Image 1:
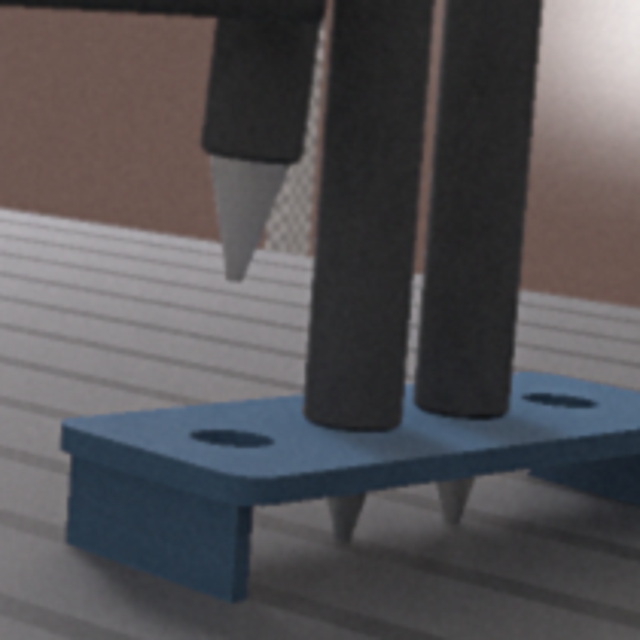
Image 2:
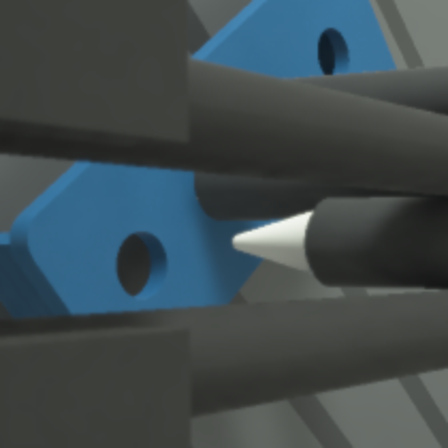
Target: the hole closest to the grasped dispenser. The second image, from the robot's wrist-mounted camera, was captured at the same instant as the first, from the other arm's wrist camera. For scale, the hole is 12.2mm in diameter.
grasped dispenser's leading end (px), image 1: (234, 281)
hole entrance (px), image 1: (231, 438)
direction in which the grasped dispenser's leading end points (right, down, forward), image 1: [-0.11, 0.99, 0.12]
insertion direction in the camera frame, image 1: [-0.05, 0.99, 0.10]
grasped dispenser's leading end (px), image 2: (237, 242)
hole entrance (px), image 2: (142, 265)
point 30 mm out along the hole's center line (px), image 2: (278, 264)
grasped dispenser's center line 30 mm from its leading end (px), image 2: (391, 242)
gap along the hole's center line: 0.022 m
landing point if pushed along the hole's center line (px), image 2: (138, 243)
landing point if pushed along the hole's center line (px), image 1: (223, 432)
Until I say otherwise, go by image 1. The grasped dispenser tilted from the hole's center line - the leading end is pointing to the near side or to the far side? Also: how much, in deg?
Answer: 0°
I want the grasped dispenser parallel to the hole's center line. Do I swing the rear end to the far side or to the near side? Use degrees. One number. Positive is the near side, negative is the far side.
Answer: 0
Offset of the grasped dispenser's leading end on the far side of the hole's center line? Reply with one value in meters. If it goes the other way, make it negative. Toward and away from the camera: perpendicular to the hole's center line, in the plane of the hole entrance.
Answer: 0.004
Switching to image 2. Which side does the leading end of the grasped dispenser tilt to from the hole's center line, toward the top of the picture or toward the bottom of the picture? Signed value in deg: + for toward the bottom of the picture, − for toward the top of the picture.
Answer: -1
